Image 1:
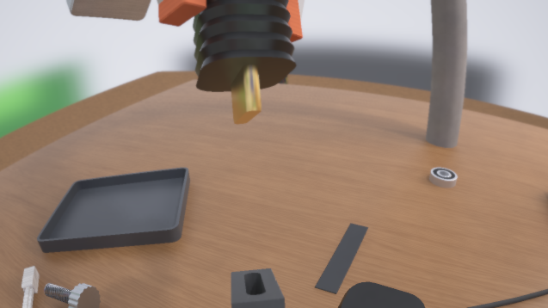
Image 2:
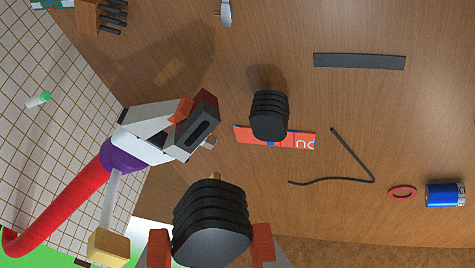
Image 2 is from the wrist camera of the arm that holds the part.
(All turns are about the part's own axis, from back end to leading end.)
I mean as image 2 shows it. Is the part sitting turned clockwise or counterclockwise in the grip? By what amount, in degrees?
30.1° clockwise

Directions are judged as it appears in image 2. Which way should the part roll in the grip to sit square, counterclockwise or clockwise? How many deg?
30.1° counterclockwise

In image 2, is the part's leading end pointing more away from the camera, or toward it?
away
